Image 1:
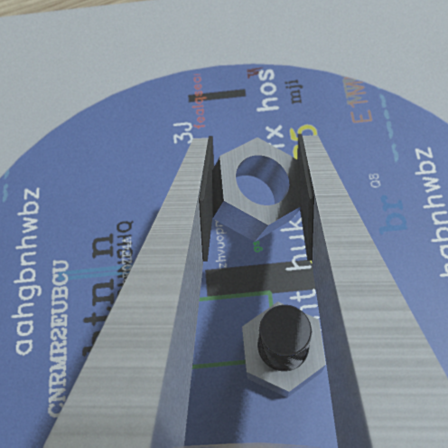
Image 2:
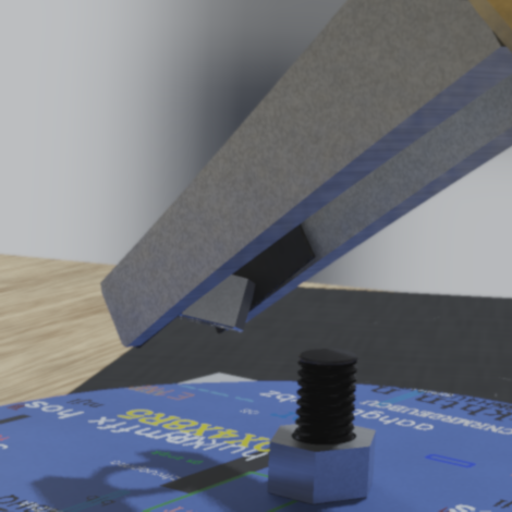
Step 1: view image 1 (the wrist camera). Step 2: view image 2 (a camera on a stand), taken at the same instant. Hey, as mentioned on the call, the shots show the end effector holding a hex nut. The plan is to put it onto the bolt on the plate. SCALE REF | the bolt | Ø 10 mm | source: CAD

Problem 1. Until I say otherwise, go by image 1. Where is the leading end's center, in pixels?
(249, 199)
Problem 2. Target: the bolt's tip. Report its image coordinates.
(285, 329)
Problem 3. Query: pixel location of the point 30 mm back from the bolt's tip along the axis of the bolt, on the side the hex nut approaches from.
(292, 277)
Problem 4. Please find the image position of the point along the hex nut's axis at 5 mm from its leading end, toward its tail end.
(257, 188)
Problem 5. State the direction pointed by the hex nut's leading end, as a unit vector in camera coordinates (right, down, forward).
[-0.24, 0.42, 0.87]
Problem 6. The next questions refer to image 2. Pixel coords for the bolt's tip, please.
(328, 354)
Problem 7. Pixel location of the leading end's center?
(192, 320)
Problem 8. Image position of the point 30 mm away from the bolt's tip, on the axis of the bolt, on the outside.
(338, 172)
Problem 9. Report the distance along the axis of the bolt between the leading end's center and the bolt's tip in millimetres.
3 mm
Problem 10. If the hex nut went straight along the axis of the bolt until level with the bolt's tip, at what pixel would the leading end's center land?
(191, 335)
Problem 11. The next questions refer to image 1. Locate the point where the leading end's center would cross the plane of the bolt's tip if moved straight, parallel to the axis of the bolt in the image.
(249, 204)
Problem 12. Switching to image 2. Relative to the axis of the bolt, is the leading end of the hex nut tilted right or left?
left
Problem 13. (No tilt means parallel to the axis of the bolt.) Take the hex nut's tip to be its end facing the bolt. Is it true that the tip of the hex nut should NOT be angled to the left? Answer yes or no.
yes
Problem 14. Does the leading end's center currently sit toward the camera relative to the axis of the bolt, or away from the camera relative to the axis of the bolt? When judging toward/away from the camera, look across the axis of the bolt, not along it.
away
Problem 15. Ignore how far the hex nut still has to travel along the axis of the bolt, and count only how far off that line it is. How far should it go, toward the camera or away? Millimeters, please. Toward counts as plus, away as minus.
+14 mm
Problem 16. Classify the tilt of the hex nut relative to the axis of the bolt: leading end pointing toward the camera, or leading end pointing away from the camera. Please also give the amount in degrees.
toward, 13.5°
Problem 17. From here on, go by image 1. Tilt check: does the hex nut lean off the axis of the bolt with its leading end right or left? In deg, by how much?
left, 18.1°
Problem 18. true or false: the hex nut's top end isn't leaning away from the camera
false
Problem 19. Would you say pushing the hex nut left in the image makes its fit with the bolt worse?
Yes
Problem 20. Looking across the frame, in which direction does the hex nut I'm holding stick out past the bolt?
To the left.
